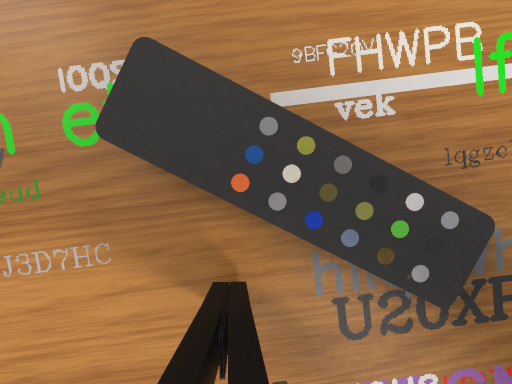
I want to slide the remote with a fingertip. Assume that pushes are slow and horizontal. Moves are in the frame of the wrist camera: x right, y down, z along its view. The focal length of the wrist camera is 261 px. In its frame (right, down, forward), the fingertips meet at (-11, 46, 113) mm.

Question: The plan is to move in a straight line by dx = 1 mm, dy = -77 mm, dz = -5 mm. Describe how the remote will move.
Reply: It slides, and turns clockwise by about 25° (seen from above).

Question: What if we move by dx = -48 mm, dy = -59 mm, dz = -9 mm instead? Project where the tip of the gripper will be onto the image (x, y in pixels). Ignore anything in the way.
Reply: (107, 159)

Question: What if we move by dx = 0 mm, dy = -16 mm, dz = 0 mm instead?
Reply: (229, 261)

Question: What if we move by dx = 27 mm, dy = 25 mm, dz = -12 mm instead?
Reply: (295, 376)
